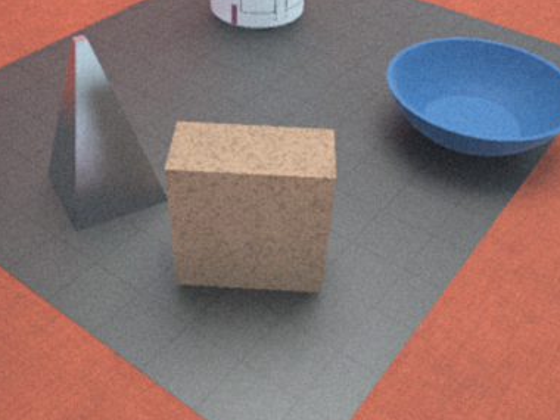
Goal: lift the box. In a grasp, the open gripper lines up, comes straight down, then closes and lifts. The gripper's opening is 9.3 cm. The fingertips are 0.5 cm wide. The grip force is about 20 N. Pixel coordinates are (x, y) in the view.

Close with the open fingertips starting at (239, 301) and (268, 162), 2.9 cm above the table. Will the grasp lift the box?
Yes.
